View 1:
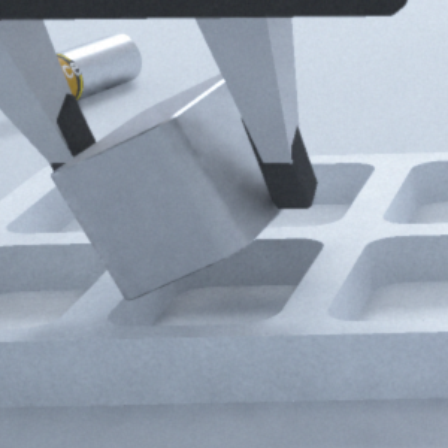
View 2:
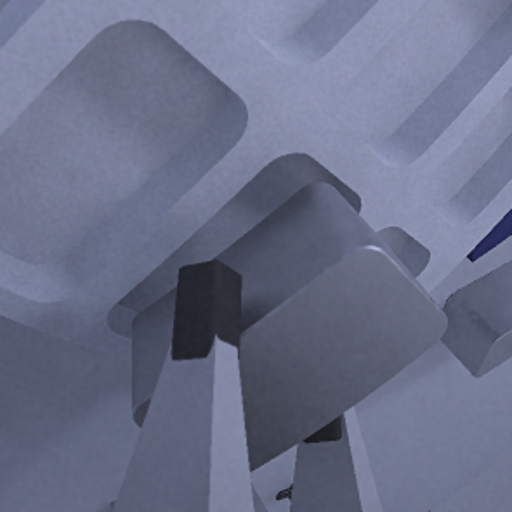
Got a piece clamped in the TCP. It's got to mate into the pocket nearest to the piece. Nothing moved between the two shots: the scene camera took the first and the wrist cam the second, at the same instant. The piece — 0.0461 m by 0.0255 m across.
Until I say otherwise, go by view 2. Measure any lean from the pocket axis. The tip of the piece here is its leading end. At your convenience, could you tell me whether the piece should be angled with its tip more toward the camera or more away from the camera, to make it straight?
Toward
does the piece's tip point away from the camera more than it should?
yes
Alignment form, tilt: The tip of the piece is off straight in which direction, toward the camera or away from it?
The tip is off straight by 22° away from the camera.
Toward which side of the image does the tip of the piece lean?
Right
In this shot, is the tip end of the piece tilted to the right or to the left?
It's tilted to the right.
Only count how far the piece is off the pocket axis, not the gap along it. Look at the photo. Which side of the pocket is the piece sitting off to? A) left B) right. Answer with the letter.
B
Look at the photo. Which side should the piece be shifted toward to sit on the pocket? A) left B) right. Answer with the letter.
A
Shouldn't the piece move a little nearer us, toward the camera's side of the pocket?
Yes
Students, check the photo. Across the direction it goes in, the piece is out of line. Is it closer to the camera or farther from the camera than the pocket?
Farther
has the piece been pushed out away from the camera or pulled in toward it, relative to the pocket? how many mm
pushed out away from the camera, 1.2 mm
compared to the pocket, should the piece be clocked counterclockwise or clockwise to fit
counterclockwise
